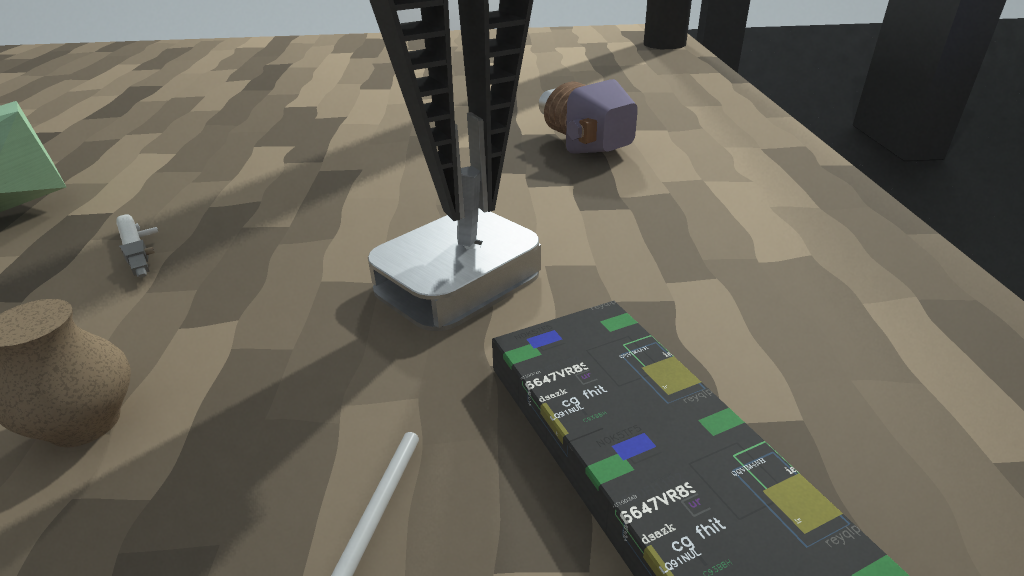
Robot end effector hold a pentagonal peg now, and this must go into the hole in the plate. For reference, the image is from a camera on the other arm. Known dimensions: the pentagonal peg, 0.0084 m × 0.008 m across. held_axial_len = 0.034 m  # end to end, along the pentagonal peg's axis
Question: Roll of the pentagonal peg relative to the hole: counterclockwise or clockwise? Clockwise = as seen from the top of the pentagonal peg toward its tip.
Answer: clockwise
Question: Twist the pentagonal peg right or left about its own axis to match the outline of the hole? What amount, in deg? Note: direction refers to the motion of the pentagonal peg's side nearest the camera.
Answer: 16.4° right
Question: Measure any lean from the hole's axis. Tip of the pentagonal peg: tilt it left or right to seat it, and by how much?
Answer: Right by 5.9°
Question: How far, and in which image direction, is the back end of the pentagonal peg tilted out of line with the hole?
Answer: 5.9° to the right
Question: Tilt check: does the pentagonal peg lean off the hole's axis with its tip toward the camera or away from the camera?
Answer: away
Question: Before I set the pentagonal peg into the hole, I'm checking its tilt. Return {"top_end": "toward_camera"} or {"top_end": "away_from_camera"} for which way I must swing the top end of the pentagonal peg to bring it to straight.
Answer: {"top_end": "away_from_camera"}
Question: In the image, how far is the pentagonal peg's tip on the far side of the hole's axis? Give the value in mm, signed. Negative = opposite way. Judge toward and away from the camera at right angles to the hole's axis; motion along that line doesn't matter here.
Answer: 1
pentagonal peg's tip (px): (465, 240)
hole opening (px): (472, 243)
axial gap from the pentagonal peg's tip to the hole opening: 1 mm
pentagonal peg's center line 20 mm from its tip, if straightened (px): (462, 197)
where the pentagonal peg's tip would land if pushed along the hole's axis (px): (466, 243)
